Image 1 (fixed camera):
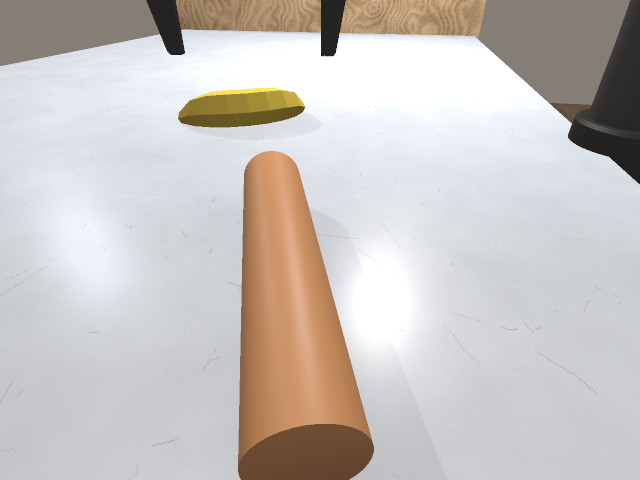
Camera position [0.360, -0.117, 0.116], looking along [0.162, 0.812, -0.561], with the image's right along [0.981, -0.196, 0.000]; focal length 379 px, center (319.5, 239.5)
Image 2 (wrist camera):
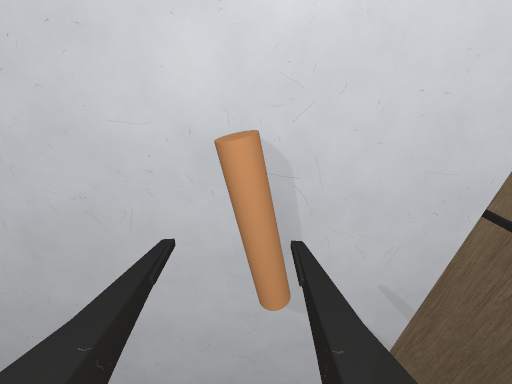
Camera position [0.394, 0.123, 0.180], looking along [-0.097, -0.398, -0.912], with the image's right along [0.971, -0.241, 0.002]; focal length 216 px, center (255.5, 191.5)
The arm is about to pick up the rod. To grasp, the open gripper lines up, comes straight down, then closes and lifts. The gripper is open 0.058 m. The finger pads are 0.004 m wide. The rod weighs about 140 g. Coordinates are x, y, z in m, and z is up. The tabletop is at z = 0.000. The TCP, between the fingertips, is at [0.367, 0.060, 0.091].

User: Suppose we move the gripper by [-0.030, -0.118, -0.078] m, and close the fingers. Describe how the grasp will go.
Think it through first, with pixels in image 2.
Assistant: Open fingertips: [216, 290] and [271, 291]
Their height above the table: 0.013 m
Way in: a finger hits the rod at [274, 306].
Answer: A finger hits the rod on the way in.
